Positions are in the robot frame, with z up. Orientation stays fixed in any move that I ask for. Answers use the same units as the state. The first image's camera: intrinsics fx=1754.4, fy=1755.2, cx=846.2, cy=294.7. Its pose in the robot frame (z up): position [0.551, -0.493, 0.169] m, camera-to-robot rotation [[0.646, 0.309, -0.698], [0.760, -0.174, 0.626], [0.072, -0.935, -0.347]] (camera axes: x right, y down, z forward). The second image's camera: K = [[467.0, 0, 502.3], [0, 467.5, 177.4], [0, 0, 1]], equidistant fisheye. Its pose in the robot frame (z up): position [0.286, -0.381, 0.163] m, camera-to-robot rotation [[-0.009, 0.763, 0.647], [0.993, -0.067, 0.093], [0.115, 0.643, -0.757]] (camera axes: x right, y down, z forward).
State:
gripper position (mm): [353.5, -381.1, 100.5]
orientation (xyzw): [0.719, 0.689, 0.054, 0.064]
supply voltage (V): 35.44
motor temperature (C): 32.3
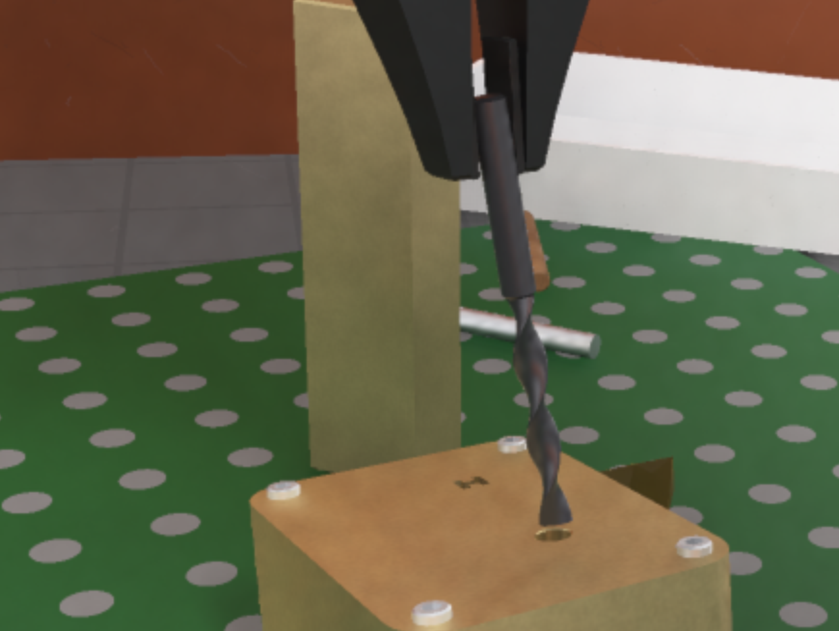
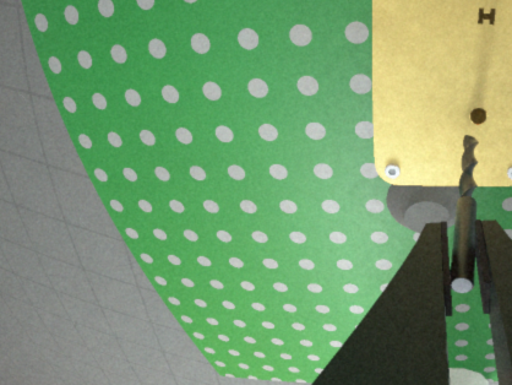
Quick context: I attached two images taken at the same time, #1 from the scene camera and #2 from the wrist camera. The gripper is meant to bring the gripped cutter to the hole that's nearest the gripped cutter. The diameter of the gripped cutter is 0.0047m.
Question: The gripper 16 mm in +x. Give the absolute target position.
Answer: [369.5, -381.1, 100.5]
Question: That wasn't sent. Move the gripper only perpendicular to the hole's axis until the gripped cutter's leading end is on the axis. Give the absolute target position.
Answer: [348.1, -378.5, 99.5]
